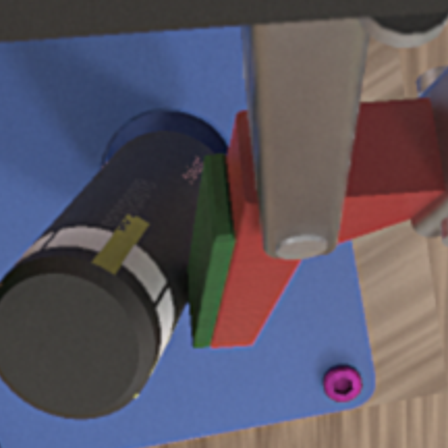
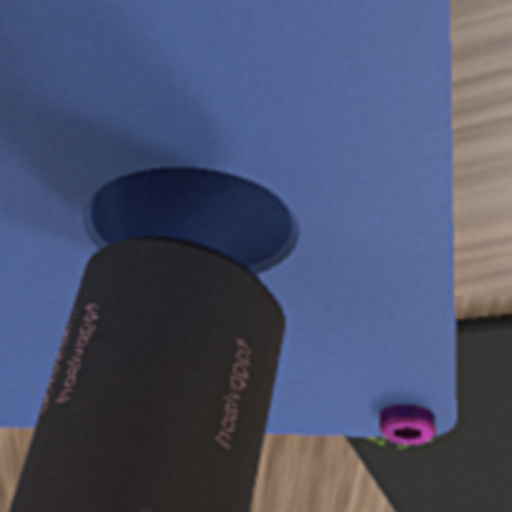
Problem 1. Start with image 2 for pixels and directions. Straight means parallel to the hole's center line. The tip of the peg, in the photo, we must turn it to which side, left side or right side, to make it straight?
left
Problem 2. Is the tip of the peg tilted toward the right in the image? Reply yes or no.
yes
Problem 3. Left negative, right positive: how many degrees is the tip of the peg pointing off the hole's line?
11°
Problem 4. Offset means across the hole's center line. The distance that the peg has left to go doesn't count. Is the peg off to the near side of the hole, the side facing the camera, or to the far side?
far
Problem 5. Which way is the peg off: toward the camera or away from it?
Away from the camera, 0.8 mm.
